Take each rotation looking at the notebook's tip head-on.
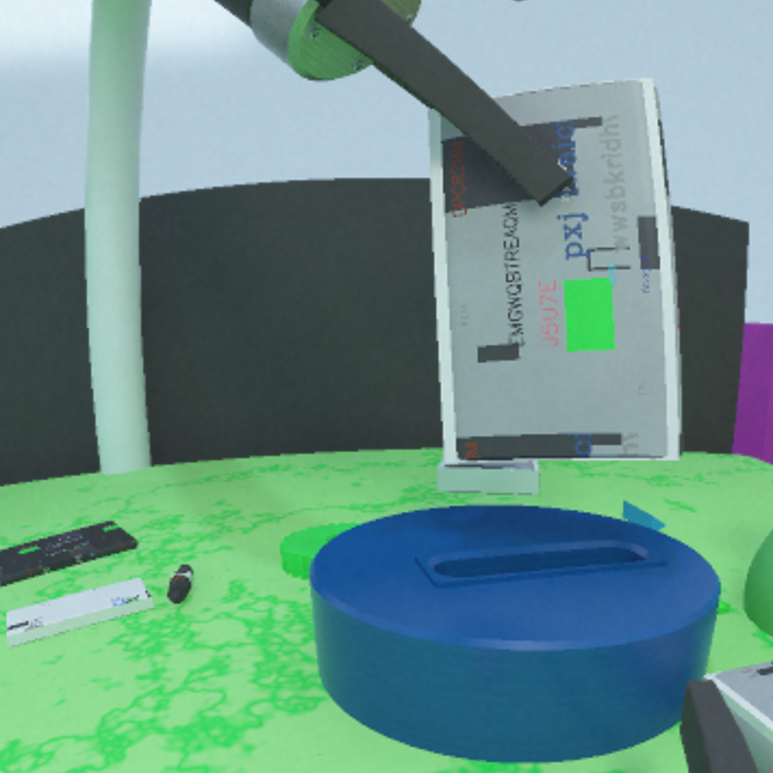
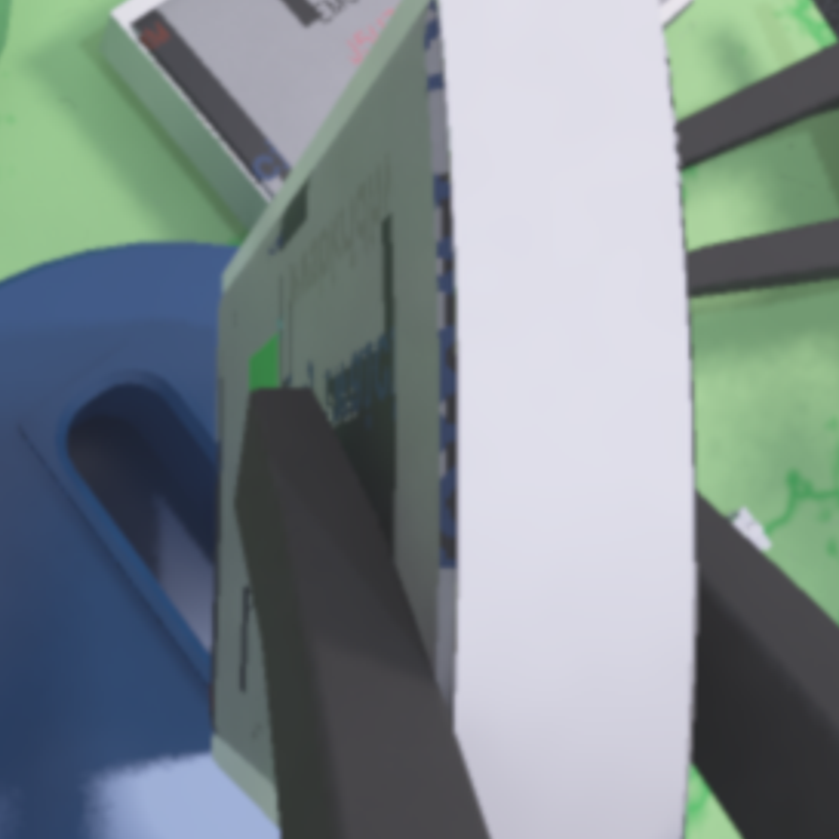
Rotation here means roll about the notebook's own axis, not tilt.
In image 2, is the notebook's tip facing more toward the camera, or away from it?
away
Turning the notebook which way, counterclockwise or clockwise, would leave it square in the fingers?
clockwise
